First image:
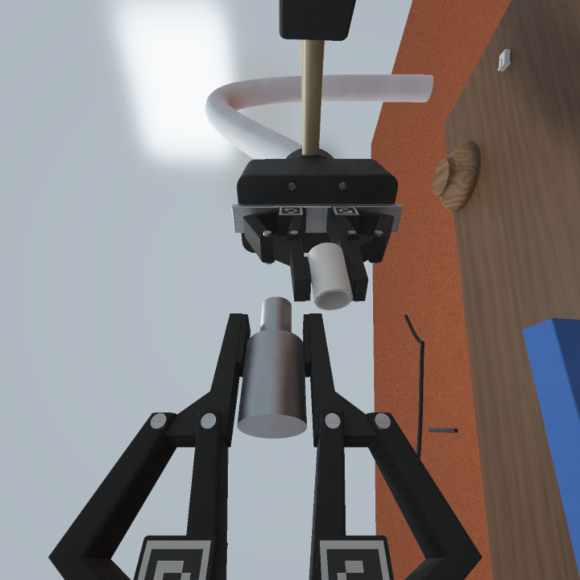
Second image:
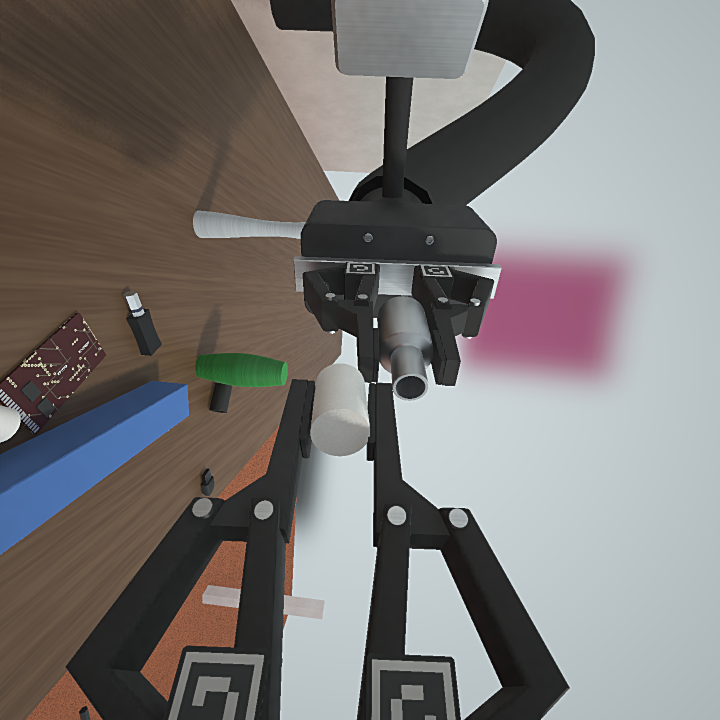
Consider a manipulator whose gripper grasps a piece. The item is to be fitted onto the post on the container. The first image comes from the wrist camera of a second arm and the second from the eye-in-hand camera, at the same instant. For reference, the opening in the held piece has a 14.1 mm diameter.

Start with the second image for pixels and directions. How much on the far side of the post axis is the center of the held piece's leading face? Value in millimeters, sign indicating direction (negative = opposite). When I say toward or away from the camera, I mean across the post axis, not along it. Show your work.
The second image: leading end at (340, 384), post at (410, 387)
The first image: leading end at (333, 300), post at (276, 306)
Let g be the gap along the axis, d the offset away from the second image's camera, and s the offset to the right in the second image
s ≈ -25.1 mm
In the second image it looks -4.2 mm out along the axis: 0.64 g + 0.76 d + 0.11 s = -4.2
In the first image it looks 3.4 mm out along the axis: 0.76 g - 0.65 d + 0.01 s = 3.4
Solving: g = 1.9 mm, d = -3.5 mm
So: -3.5
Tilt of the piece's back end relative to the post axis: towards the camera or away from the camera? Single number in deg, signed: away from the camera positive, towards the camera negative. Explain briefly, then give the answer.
If it were straight, the piece would be seen about 39° from end-on
It's seen about 31° from end-on
Its back end leans 39 - 31 = 8° towards the camera, so its leading end points away from the camera
So: -8
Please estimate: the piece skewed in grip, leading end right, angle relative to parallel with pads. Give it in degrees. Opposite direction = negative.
-4
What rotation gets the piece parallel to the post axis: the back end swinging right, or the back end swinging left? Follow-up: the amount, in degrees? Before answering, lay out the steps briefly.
Leading end at (340, 384)
20 mm back along its center line: (340, 418)
If it were straight, that would be at (335, 425)
The difference has a component of 5.1 px right
At about 3.22 px/mm, that's 5.1 / 3.22 = 1.6 mm
Its back end leans asin(1.6 / 20) = 5° that way, so its leading end points left
So: Left, 5°
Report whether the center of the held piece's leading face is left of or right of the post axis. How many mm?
Left, 25.1 mm
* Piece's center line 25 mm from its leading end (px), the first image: (325, 258)
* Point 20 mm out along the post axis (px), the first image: (278, 274)
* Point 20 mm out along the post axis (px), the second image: (416, 427)
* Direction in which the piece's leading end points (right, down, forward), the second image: [-0.05, -0.46, 0.89]
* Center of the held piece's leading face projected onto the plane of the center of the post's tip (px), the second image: (340, 381)
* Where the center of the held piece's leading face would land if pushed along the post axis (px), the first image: (334, 303)
